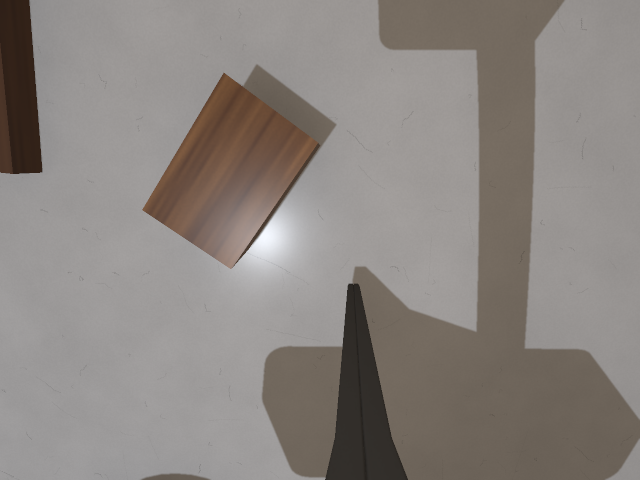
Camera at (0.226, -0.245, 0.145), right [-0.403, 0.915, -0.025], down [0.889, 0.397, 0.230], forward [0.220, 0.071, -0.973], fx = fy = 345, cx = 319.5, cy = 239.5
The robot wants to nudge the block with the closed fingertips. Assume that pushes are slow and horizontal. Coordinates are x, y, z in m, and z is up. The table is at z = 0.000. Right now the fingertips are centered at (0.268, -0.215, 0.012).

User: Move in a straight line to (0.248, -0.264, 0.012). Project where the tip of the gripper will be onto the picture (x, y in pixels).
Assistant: (258, 191)

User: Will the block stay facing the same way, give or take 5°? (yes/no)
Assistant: yes

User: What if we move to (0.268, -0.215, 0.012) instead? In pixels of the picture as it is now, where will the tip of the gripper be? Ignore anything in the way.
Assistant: (353, 286)

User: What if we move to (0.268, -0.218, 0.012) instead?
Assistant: (345, 284)

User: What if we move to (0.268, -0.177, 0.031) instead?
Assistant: (451, 345)
